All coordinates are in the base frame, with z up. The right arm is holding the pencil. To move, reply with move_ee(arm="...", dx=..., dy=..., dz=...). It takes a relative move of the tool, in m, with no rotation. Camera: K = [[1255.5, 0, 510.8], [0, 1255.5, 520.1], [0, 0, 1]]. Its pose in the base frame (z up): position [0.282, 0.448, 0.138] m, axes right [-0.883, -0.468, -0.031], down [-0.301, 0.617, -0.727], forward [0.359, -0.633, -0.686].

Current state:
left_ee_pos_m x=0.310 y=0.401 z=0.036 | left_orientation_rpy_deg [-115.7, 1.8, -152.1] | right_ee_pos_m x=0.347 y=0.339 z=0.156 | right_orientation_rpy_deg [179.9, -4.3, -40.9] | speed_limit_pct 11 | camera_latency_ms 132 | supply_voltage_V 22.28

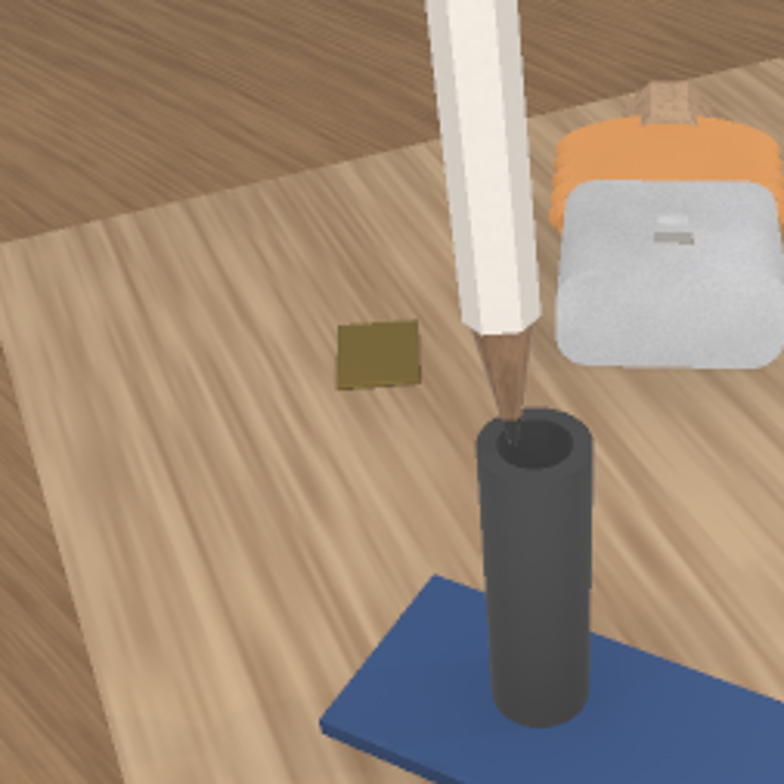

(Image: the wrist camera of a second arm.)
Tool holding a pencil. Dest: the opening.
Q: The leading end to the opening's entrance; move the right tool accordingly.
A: move_ee(arm="right", dx=-0.002, dy=-0.001, dz=0.000)
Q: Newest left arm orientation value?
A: [-115.7, 1.8, -152.1]
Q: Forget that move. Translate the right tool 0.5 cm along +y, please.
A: move_ee(arm="right", dx=0.000, dy=0.005, dz=0.000)
